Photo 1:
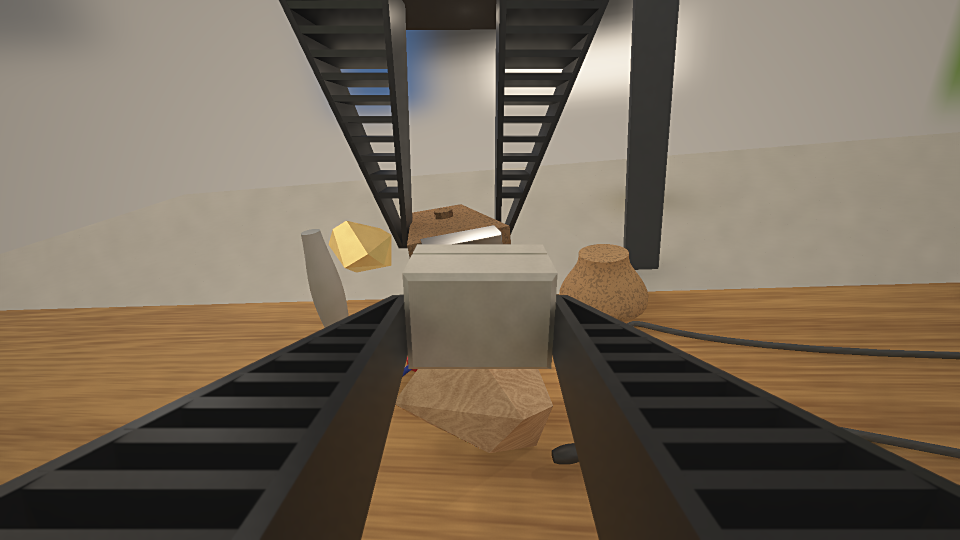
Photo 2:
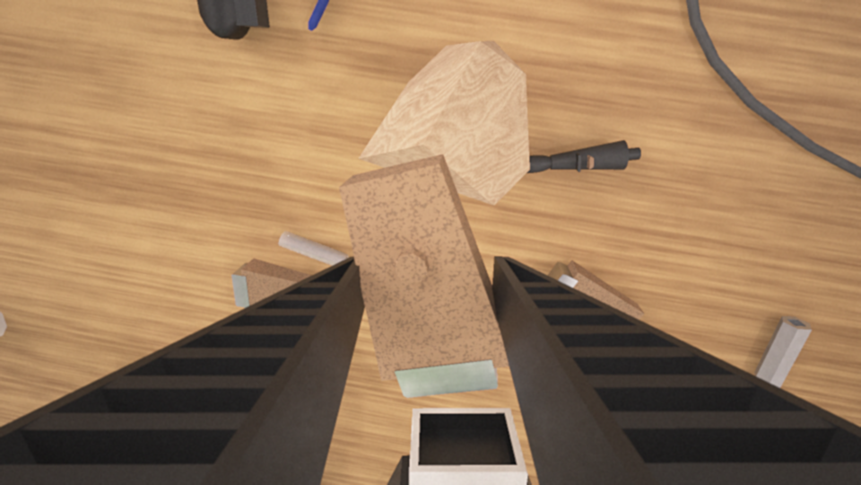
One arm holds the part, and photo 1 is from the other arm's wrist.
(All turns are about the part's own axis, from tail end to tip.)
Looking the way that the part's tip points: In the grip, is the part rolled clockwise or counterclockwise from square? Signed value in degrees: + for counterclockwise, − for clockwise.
-7
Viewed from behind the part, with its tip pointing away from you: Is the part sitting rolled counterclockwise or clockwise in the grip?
clockwise
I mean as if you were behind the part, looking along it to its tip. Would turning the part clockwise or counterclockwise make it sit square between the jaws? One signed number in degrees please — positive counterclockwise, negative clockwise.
7
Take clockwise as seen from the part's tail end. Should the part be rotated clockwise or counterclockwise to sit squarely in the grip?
counterclockwise
